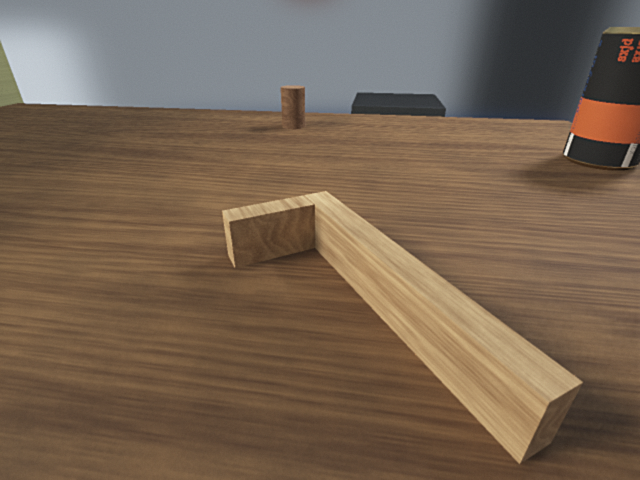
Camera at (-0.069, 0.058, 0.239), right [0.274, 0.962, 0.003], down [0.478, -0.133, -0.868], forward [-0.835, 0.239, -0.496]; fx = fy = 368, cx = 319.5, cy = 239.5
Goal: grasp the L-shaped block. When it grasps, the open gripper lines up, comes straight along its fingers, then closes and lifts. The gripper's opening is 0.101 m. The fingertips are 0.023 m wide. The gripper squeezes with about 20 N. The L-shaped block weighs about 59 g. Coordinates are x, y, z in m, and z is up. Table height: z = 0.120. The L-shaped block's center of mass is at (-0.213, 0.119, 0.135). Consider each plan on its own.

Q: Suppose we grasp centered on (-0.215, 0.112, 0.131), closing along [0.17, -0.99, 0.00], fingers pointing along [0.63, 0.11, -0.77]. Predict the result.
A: It's held firmly, and lifts cleanly.

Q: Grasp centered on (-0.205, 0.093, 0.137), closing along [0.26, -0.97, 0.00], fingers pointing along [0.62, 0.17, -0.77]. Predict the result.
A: It's held firmly, and lifts cleanly.

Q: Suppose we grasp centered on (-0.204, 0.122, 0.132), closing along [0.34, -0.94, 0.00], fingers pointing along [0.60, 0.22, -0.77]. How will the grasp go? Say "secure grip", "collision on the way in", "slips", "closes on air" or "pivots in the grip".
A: secure grip

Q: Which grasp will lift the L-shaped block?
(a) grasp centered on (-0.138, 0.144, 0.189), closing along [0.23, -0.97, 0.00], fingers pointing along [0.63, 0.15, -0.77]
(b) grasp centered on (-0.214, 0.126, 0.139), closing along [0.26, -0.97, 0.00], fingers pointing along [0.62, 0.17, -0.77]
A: (b)

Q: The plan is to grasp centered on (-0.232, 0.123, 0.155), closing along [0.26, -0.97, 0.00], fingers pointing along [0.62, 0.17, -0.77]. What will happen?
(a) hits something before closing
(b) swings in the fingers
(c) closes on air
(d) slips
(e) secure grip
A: e

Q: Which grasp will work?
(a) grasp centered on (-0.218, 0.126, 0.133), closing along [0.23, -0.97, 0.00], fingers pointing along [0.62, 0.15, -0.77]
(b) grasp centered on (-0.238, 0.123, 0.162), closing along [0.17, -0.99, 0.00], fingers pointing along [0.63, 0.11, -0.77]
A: (a)
